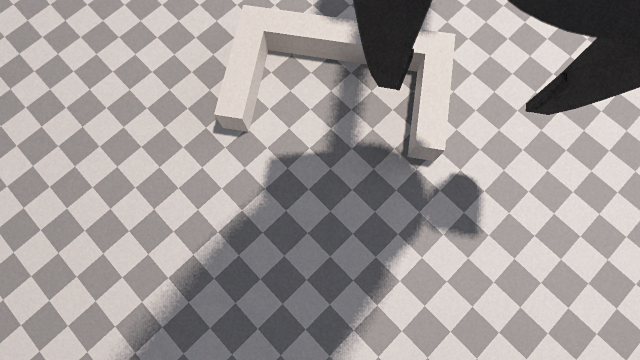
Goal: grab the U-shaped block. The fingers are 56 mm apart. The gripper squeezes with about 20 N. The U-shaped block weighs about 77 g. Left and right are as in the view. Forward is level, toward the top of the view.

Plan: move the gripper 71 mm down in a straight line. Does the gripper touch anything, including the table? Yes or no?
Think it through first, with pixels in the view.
Path of the gripper's tip: (462, 97) to (421, 150)
Height above the table: 66 mm to -5 mm
After 66 mm, a finger hits the table at (377, 136).
Answer: Yes
